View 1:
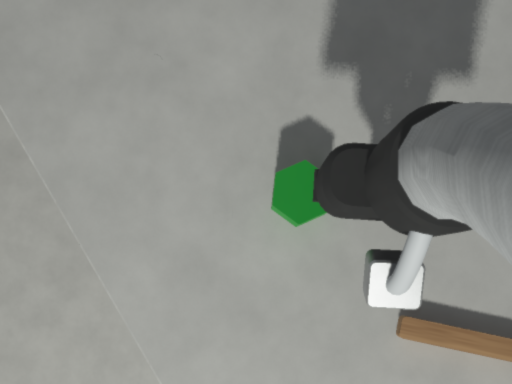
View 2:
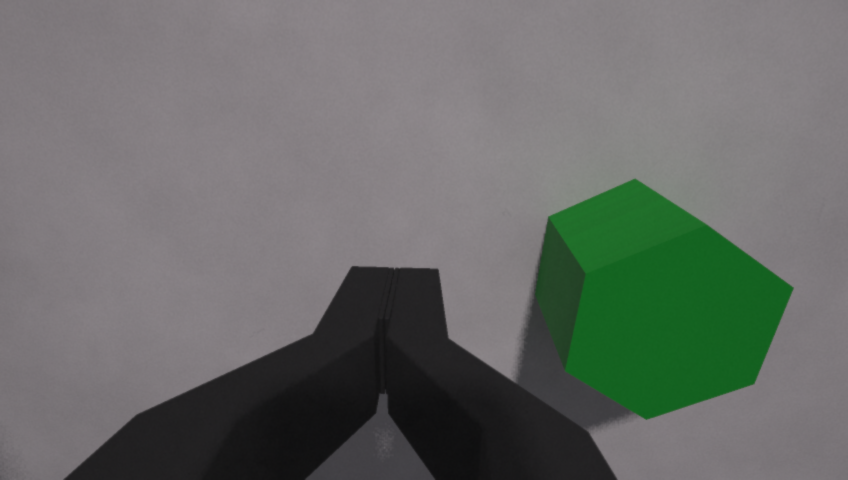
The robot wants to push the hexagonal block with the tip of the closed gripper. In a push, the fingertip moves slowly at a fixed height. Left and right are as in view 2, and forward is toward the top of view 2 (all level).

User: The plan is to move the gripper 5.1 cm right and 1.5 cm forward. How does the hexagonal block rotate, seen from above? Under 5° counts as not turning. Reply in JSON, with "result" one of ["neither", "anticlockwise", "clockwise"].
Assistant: {"result": "clockwise"}

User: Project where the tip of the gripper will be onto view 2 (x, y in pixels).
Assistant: [607, 250]

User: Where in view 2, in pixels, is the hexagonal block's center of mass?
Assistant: [640, 291]
